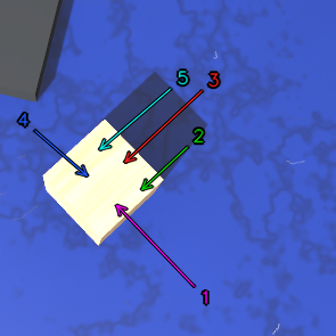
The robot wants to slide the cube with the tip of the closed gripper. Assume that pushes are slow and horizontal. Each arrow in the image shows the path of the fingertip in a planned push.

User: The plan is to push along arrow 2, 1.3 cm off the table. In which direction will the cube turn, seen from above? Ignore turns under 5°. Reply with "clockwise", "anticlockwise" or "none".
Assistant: clockwise
